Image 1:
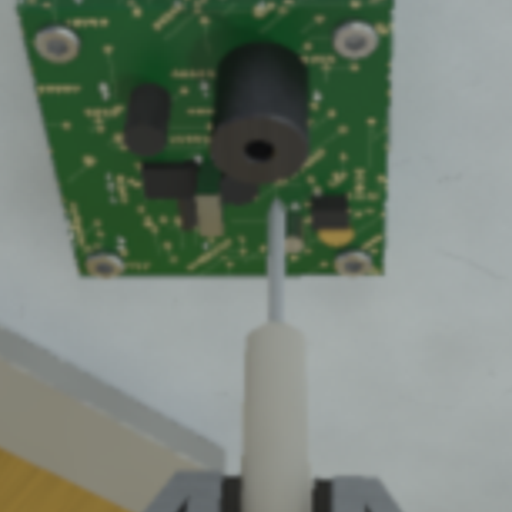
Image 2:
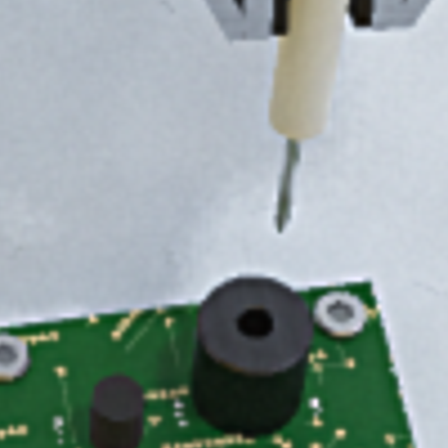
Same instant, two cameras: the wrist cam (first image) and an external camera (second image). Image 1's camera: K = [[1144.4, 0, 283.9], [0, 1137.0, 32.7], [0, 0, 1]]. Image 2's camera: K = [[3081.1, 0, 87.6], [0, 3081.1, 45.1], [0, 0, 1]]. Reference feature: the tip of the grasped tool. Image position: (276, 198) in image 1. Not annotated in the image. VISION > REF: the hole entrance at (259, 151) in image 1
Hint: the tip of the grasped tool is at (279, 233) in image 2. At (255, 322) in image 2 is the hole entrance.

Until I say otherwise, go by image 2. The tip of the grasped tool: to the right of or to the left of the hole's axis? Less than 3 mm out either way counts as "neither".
neither

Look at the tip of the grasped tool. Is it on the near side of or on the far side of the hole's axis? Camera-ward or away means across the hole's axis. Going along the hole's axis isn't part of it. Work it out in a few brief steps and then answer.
Image 2: tip at (279, 233), hole at (255, 322)
Image 1: tip at (276, 198), hole at (259, 151)
Let g be the gap along the axis, d the offset away from image 2's camera, and s the offset to the right in image 2
s ≈ 1.4 mm
In image 2 it looks 10.6 mm out along the axis: 0.53 g + 0.85 d = 10.6
In image 1 it looks 5.7 mm out along the axis: 0.72 g - 0.68 d + 0.16 s = 5.7
Solving: g = 12.2 mm, d = 4.9 mm
=> far side

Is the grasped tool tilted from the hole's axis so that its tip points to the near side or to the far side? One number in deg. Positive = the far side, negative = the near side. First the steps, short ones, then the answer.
Tip at (279, 233)
30 mm back along its center line: (305, 71)
If it were straight, that would be at (301, 79)
The difference has a component of 8.6 px to the far side
At about 7.37 px/mm, that's 8.6 / 7.37 = 1.2 mm
Its rear end leans asin(1.2 / 30) = 2° that way, so its tip points to the near side
=> -2
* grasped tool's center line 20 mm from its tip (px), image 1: (275, 327)
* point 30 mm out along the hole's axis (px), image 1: (250, 336)
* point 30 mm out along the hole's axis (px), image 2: (275, 178)
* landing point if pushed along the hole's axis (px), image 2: (271, 290)
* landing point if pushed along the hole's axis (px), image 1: (278, 129)

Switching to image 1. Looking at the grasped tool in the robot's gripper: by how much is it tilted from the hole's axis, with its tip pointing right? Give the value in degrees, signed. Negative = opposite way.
-1
